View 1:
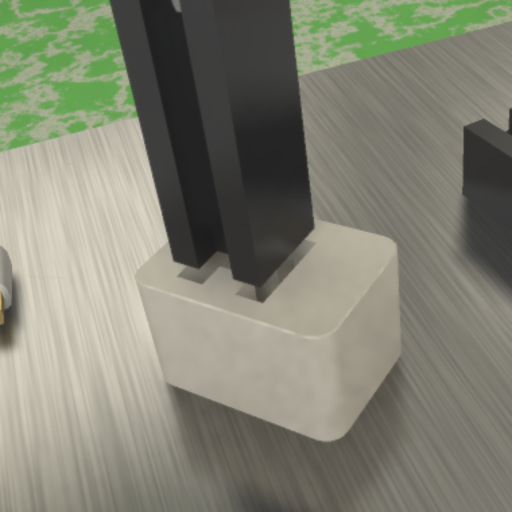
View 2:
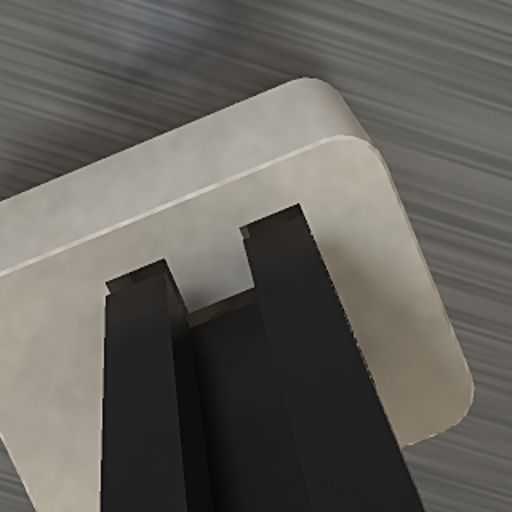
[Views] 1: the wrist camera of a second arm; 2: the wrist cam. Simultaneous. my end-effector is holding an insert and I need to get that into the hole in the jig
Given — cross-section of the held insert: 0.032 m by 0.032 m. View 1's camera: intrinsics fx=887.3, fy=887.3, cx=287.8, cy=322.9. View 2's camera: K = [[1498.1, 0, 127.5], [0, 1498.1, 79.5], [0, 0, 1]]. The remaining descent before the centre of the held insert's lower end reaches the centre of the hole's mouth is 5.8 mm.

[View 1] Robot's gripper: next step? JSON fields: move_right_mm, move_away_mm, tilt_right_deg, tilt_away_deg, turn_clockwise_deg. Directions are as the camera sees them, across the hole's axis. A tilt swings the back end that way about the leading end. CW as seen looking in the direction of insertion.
{"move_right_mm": 0.0, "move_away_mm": 0.0, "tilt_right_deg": 0, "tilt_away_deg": 0, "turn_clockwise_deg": 0}
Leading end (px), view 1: (244, 244)
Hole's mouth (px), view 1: (247, 259)
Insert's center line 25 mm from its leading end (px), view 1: (232, 175)
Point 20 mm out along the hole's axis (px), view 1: (237, 206)
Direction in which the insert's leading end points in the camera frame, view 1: [0.11, 0.75, 0.66]
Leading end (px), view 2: (244, 348)
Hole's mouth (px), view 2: (241, 334)
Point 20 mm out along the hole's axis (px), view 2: (252, 385)
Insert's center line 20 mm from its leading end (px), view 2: (256, 403)
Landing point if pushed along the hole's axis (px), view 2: (241, 334)
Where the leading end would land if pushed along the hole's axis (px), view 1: (247, 259)
